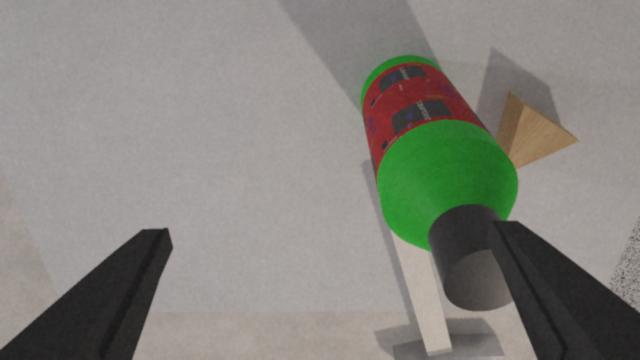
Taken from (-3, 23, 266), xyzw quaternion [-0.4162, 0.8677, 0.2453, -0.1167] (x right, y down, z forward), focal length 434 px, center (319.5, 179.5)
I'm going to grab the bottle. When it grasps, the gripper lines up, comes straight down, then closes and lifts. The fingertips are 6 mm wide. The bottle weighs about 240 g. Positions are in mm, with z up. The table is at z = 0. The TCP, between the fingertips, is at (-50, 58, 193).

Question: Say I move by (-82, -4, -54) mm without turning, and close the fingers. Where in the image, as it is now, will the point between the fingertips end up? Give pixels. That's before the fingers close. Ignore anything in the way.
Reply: (464, 270)

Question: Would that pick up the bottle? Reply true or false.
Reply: false

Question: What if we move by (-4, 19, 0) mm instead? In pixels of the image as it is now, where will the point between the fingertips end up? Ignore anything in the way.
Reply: (274, 285)

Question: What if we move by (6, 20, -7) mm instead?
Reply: (246, 240)
